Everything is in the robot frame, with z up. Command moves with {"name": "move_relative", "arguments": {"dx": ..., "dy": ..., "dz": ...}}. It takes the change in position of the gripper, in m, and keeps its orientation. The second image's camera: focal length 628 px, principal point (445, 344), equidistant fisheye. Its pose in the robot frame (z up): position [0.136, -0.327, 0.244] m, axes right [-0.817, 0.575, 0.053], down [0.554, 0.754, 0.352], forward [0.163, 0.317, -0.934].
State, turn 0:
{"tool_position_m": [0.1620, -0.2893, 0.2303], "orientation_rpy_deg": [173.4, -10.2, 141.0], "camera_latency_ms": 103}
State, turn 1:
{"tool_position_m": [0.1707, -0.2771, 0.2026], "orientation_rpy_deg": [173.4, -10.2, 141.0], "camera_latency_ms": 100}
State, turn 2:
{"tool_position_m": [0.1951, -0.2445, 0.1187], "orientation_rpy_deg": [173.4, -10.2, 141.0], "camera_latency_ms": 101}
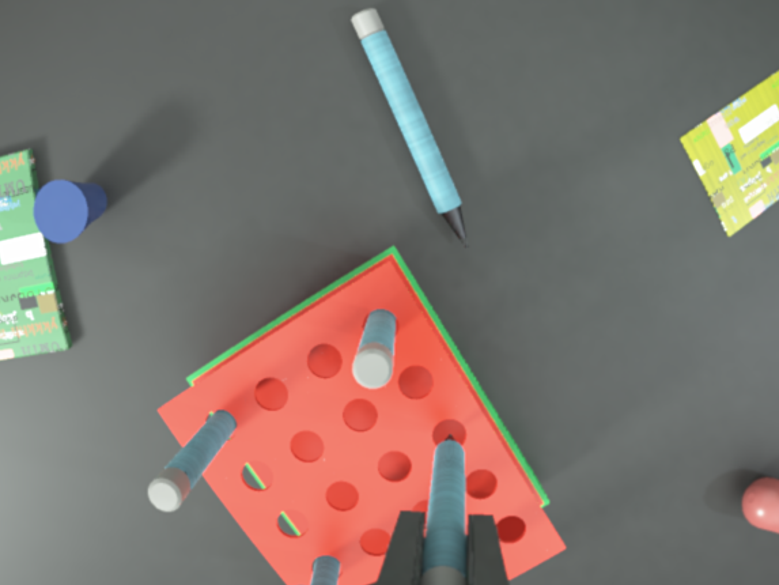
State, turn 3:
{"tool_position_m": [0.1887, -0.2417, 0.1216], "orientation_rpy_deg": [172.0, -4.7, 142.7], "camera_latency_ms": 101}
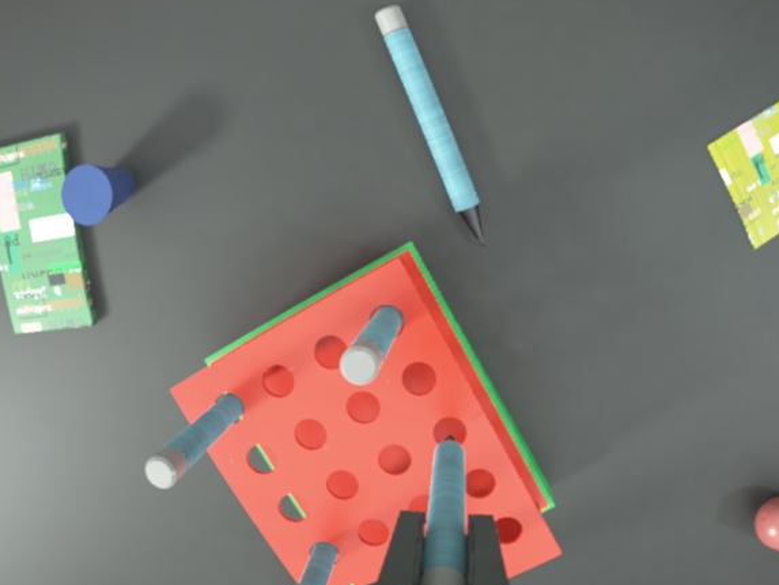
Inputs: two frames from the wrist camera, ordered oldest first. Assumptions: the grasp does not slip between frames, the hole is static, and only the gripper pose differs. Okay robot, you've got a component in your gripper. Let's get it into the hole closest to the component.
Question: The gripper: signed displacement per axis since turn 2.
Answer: [-0.0064, 0.0028, 0.0029]

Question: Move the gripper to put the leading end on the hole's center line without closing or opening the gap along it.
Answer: {"name": "move_relative", "arguments": {"dx": 0.0007, "dy": 0.0004, "dz": 0.0001}}
